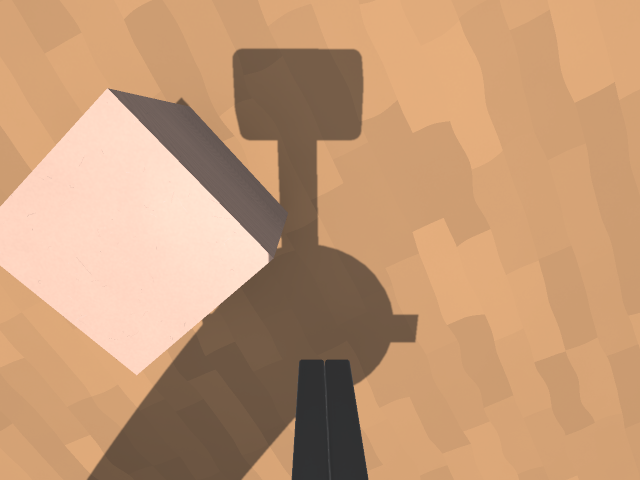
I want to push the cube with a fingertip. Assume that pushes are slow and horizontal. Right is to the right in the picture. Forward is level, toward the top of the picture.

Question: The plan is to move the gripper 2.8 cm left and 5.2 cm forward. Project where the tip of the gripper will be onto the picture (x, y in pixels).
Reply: [236, 246]

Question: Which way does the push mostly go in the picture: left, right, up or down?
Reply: up

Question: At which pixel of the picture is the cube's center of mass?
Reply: [166, 223]

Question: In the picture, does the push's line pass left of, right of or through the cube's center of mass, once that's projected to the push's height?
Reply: Right of it

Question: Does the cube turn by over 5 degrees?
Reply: Yes

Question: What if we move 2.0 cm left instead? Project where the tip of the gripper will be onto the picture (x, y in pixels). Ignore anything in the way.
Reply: [267, 384]

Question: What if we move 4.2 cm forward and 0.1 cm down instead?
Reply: [324, 274]

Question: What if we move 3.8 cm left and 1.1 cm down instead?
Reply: [224, 365]

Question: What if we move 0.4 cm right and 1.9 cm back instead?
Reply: [334, 427]
